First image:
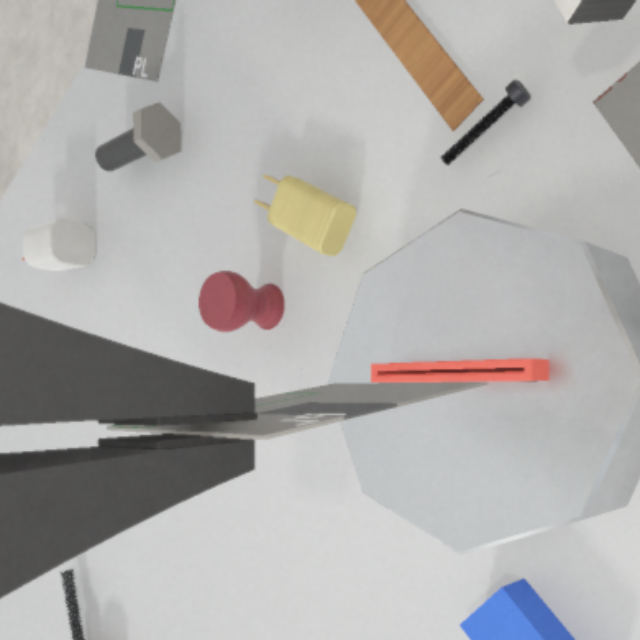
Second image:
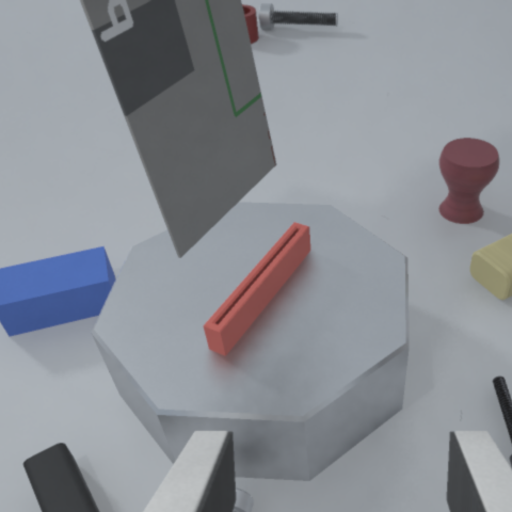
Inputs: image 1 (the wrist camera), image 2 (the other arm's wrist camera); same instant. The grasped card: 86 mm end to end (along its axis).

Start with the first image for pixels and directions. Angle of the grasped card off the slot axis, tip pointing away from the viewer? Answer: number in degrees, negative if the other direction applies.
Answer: 0
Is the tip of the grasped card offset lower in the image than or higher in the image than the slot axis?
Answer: Lower
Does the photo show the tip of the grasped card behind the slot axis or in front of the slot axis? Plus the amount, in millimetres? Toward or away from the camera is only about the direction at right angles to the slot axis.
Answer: 4.2 mm in front
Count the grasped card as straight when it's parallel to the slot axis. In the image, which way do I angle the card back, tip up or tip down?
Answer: Tip down
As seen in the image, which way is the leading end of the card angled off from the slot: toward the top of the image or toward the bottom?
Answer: top
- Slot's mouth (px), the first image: [444, 371]
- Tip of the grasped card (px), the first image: [405, 383]
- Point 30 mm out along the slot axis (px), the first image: [390, 369]
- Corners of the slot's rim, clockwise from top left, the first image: [378, 370], [520, 367], [520, 371], [378, 374]
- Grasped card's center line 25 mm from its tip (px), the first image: [352, 394]
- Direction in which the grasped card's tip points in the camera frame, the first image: [0.70, -0.13, 0.70]
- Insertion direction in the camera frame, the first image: [0.70, 0.00, 0.72]
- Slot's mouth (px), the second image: [260, 271]
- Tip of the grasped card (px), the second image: [232, 207]
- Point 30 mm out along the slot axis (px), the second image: [250, 200]
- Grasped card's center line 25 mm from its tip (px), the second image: [210, 133]
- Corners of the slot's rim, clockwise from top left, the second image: [295, 228], [298, 229], [219, 321], [216, 320]
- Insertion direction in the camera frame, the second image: [0.01, 0.69, 0.73]
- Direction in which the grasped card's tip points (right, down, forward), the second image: [0.12, 0.73, 0.68]
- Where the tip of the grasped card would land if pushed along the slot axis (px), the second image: [243, 274]
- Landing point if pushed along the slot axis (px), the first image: [454, 384]
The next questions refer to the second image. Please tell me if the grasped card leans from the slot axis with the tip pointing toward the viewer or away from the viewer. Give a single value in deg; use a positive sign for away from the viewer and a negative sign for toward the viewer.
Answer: -5
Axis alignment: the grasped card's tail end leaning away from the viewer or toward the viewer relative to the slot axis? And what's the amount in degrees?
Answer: 5 degrees away
